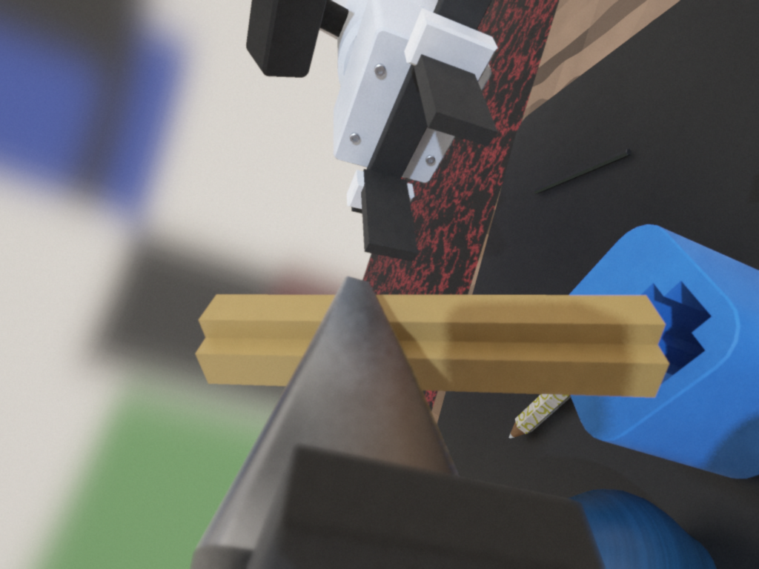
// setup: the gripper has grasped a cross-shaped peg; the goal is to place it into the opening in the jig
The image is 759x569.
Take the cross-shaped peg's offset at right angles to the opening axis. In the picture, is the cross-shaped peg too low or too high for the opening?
It's too low in the picture.
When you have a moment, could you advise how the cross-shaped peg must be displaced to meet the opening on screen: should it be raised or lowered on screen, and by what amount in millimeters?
Raised, 4.9 mm
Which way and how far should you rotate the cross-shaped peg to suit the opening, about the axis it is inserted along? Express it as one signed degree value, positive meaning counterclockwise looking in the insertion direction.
-2.6°
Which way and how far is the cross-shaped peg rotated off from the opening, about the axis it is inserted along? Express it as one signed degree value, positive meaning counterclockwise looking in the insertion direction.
+2.6°
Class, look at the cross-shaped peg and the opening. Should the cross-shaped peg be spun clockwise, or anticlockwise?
clockwise
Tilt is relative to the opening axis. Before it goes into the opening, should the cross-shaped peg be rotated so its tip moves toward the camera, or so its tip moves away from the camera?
It should be rotated so its tip moves away from the camera.
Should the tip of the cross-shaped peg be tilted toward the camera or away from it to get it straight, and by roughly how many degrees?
Away from the camera, 19.2°
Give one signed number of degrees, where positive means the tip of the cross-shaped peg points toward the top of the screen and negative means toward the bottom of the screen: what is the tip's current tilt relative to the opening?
20.7
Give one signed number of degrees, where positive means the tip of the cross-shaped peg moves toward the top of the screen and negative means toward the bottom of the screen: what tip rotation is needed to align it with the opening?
-20.7
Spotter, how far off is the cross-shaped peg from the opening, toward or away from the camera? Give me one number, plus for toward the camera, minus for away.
+9.6 mm
